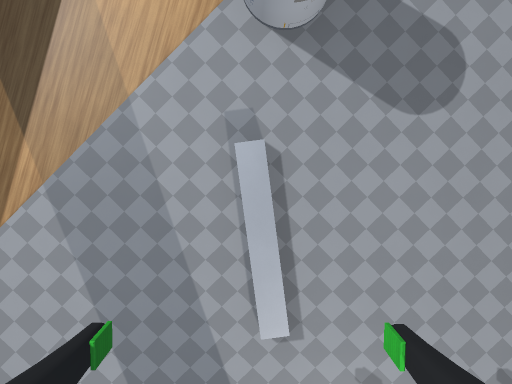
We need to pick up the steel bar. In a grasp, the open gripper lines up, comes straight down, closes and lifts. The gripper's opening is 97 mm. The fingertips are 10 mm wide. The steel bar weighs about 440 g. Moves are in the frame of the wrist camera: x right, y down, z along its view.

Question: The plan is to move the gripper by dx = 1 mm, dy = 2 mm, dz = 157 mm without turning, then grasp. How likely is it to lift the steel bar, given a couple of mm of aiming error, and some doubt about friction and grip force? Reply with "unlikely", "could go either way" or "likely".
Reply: could go either way
